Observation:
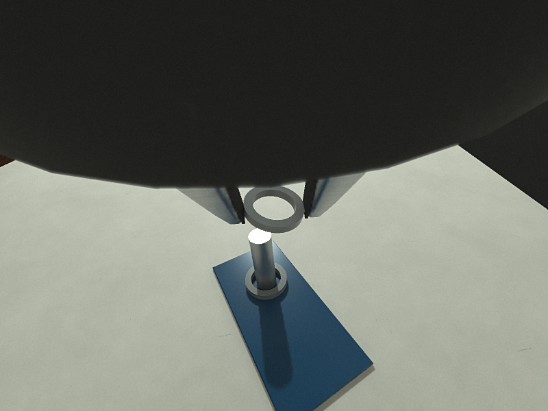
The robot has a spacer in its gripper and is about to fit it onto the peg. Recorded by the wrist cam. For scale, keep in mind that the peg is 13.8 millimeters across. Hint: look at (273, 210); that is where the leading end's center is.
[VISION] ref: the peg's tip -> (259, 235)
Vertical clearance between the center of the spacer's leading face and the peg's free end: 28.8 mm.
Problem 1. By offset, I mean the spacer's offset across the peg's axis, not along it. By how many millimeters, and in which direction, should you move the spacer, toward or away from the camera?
15.2 mm away from the camera
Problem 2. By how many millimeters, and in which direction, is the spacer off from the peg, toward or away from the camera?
15.2 mm toward the camera
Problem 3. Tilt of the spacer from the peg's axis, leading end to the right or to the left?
left
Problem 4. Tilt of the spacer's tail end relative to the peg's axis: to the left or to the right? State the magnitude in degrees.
right, 11°
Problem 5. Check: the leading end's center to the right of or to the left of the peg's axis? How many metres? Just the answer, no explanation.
right, 0.0088 m
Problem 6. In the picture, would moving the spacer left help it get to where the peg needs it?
Yes
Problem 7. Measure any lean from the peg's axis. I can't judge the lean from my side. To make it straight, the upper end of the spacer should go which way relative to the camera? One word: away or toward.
away
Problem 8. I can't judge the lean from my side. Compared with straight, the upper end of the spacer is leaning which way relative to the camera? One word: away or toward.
toward
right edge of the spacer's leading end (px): (302, 210)
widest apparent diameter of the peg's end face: 23 px
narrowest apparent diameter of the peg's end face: 15 px
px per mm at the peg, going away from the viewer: 1.1
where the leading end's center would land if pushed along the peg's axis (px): (277, 252)
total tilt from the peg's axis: 14°
